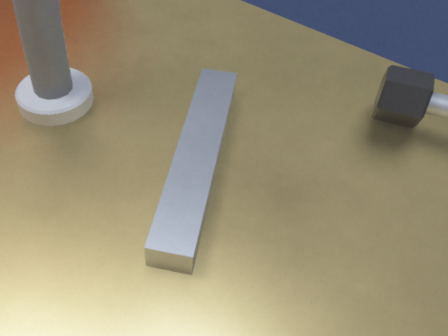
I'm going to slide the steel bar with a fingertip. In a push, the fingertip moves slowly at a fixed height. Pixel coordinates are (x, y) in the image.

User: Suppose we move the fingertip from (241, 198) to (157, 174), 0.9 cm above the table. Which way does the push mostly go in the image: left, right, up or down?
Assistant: left

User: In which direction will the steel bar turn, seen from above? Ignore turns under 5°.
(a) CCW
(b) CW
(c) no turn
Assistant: b
